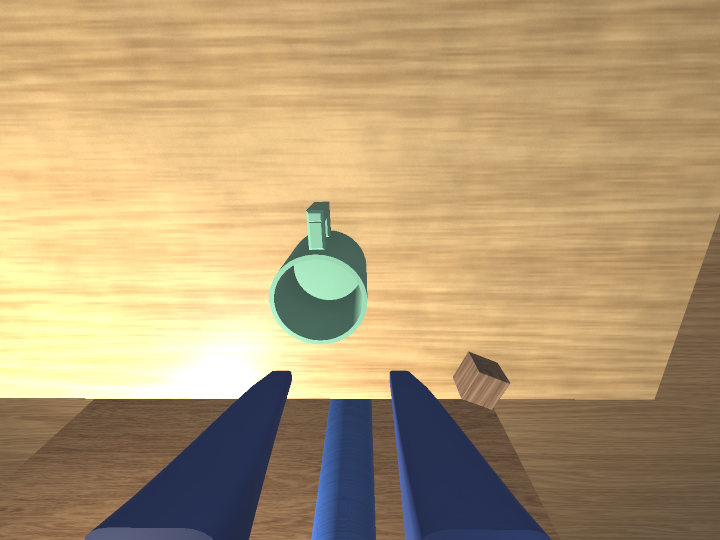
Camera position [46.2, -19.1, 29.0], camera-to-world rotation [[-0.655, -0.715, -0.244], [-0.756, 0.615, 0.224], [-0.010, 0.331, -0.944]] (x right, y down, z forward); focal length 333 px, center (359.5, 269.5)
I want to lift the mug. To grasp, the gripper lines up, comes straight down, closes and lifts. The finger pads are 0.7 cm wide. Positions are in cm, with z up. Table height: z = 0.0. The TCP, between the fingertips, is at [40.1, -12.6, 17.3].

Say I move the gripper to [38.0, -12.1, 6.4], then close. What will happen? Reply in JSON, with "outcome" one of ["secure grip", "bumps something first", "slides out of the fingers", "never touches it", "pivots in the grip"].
{"outcome": "secure grip"}
